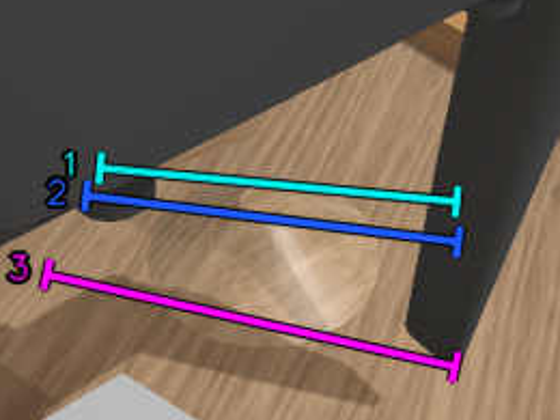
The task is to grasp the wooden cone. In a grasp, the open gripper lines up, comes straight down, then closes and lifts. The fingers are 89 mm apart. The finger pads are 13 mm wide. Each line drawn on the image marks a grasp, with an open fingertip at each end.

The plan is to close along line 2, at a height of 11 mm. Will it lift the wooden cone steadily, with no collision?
No
